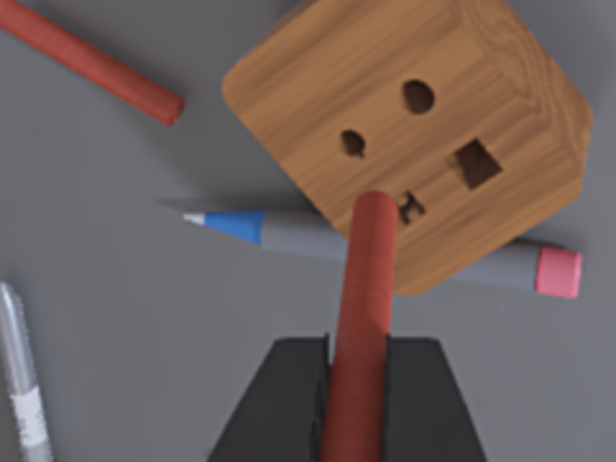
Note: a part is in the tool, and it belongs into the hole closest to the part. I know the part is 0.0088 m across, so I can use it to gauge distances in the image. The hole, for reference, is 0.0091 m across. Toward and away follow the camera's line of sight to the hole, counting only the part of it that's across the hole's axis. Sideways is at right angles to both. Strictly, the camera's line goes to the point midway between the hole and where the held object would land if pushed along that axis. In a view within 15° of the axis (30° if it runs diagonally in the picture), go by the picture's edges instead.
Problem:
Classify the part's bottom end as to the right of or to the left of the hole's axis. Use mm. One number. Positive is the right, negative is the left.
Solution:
3
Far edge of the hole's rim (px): (408, 112)
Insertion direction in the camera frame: [0.22, -0.34, 0.92]

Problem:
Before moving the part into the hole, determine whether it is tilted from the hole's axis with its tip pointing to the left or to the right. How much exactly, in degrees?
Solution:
Left, 11°

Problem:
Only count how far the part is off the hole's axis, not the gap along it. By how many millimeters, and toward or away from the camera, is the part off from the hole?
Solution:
3 mm away from the camera.

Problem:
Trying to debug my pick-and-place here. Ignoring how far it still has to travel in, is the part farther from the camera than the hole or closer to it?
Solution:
Farther
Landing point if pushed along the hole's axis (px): (422, 114)
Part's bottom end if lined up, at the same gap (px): (368, 187)

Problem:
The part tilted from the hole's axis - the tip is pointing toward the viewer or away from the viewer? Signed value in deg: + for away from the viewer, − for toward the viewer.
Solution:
5
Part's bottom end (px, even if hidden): (375, 207)
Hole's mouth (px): (416, 97)
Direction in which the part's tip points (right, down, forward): [0.01, -0.34, 0.94]
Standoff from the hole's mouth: 43 mm
